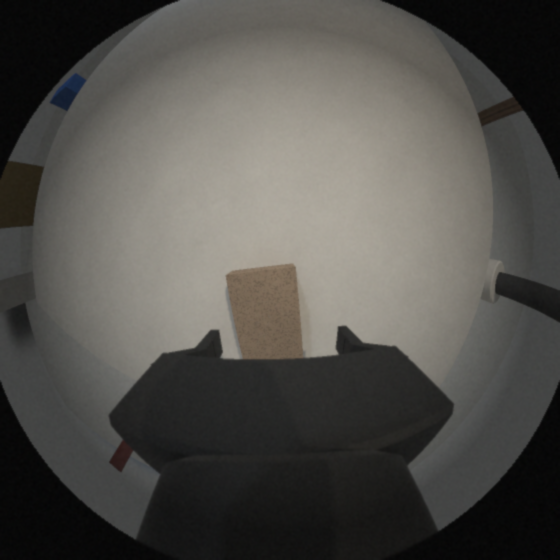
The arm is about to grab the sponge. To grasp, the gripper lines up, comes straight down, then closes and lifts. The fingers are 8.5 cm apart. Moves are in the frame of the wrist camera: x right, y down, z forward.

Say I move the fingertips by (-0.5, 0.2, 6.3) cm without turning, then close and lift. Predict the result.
It's held firmly, and lifts cleanly.
